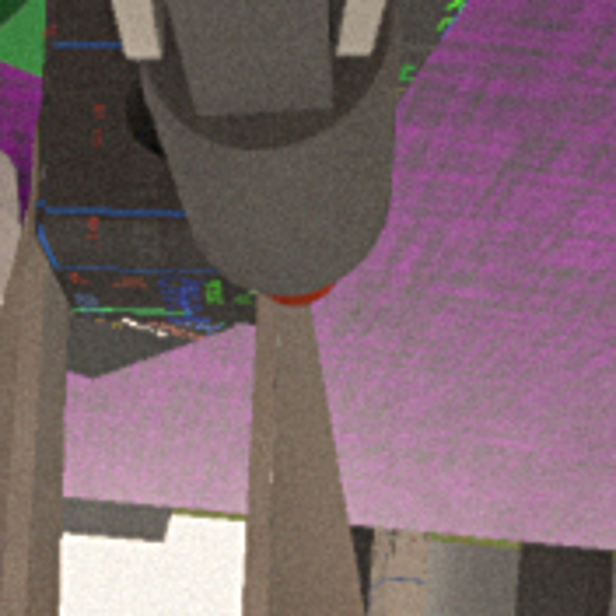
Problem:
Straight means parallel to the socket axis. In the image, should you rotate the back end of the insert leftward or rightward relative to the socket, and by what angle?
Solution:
Rightward, 4°
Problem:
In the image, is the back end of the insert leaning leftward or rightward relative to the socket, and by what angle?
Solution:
Leftward, 4°
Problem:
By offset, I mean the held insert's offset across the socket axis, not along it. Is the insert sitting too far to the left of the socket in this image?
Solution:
No
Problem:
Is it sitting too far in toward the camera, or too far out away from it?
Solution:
Too far in toward the camera
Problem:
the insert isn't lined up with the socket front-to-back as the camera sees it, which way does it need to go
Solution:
back, away from the camera
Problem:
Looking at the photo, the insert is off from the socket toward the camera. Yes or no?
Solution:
Yes
